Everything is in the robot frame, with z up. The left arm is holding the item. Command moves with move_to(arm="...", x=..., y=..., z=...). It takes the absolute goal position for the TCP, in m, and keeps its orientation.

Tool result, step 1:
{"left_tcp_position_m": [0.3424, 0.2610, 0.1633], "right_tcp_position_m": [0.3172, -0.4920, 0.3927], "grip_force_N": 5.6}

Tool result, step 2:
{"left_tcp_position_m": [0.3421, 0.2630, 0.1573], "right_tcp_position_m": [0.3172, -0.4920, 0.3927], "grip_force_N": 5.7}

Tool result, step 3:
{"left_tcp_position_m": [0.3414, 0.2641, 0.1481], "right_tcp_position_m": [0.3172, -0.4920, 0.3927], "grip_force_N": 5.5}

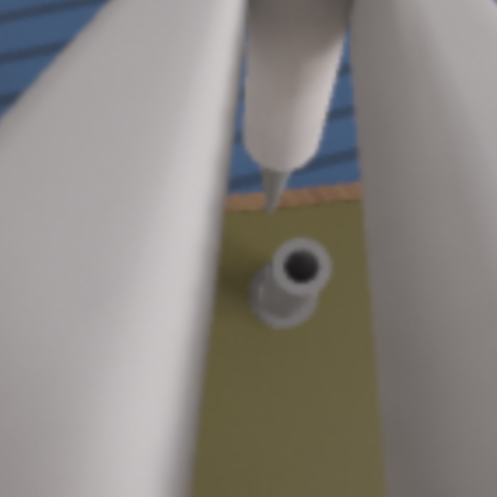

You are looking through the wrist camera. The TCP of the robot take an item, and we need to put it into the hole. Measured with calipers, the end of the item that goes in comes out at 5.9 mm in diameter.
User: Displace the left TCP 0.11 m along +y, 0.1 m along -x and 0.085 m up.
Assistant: move_to(arm="left", x=0.2414, y=0.3741, z=0.2331)
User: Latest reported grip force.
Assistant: 5.5 N
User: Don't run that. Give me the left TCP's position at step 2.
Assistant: [0.3421, 0.2630, 0.1573]
